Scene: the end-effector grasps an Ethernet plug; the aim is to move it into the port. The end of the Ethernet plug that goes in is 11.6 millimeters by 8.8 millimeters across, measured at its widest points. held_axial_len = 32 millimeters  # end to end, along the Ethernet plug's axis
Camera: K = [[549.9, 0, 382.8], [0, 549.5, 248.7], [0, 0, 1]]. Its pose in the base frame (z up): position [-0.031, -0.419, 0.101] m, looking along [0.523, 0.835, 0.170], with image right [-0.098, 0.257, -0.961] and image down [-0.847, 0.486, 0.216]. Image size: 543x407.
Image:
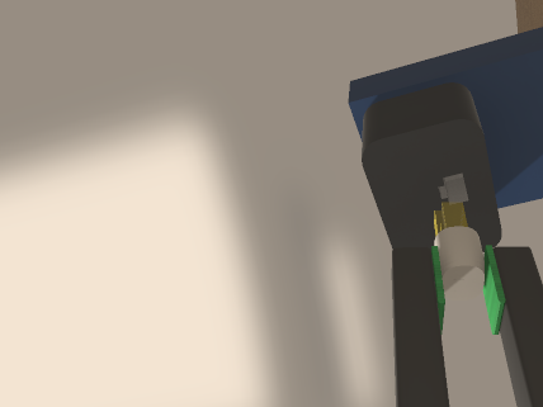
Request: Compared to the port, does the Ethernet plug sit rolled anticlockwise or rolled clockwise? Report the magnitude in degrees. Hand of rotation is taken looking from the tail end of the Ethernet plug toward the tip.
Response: 16° clockwise

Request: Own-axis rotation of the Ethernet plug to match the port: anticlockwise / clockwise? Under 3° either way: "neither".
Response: anticlockwise

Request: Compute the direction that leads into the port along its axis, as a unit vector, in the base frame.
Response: [0.95, 0.32, 0.00]

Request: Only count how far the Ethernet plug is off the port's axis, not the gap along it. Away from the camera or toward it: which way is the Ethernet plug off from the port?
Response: away

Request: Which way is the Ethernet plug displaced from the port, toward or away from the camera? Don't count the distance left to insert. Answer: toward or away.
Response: away

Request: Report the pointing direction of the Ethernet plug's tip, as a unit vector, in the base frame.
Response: [0.95, 0.32, 0.00]

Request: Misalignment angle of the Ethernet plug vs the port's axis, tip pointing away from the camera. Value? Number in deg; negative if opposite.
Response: 0

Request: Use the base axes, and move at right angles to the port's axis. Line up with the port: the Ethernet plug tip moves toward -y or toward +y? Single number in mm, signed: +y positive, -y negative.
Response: -0.7

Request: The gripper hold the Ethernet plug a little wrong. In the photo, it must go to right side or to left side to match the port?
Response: Right side

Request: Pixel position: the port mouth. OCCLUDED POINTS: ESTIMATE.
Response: x=455, y=189

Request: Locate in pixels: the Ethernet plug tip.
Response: x=451, y=216

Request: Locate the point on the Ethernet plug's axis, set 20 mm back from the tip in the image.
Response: x=458, y=255

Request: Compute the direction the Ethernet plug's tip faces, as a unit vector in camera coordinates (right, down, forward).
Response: [-0.01, -0.65, 0.76]

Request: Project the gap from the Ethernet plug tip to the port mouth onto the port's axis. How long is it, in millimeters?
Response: 13.1 mm

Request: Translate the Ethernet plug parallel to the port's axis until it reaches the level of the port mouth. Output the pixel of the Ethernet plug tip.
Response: x=447, y=193
